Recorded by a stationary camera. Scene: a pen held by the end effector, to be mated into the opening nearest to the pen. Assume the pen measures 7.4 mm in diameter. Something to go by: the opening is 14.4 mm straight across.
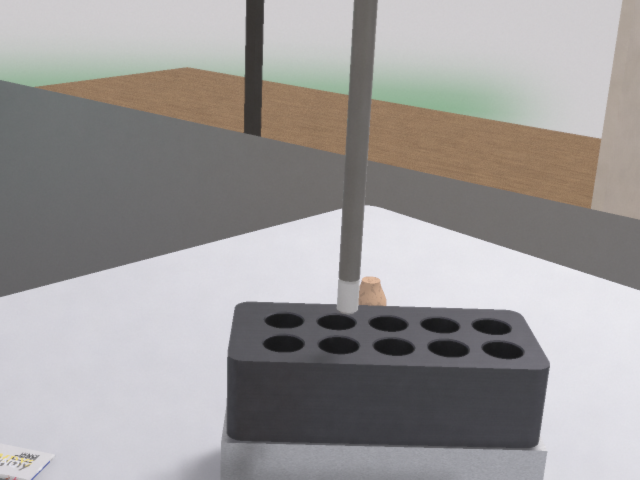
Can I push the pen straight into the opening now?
Yes. It's lined up and straight, so guide it straight in.
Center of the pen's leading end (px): [347, 311]
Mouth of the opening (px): [338, 344]
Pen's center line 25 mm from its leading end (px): [351, 243]
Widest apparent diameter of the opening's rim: 41 px
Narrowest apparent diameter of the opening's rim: 18 px
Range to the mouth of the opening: 31.8 cm
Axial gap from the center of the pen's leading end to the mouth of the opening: 13.8 mm
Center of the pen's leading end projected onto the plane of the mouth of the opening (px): [345, 347]
